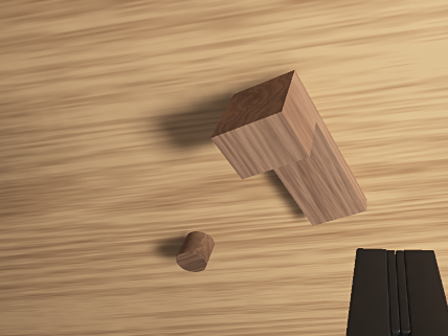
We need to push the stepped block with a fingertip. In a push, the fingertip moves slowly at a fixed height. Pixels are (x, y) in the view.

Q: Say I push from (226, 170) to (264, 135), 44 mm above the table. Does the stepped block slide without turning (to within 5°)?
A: No
